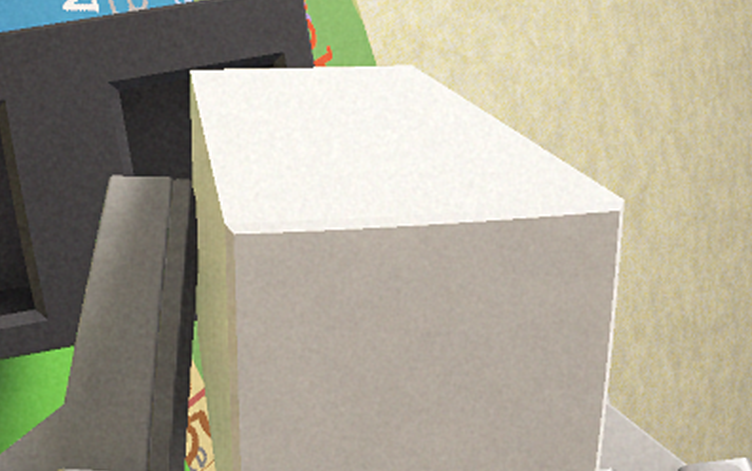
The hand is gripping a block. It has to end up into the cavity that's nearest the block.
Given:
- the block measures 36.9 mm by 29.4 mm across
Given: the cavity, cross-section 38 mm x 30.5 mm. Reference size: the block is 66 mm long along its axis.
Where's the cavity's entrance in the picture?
[216, 175]
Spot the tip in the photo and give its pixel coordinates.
[302, 202]
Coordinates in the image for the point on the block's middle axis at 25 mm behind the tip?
[334, 264]
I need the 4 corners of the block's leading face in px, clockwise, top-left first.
[194, 74], [406, 69], [401, 317], [201, 329]
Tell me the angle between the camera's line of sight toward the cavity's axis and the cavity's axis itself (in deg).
12.1
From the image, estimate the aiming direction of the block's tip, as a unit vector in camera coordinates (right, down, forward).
[-0.17, -0.11, 0.98]
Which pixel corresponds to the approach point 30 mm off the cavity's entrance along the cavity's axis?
[250, 193]
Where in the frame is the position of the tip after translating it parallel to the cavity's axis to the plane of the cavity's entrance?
[219, 165]
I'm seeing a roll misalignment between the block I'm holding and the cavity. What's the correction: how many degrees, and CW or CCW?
8.0° CCW
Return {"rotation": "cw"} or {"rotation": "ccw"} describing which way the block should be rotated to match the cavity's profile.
{"rotation": "ccw"}
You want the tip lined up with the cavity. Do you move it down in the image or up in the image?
Down
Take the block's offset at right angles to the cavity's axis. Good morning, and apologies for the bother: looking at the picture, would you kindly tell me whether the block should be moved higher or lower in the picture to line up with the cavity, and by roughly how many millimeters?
Lower, by 2.0 mm
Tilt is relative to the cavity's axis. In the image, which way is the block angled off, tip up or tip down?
Tip up
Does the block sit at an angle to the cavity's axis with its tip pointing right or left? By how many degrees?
7.2 degrees right
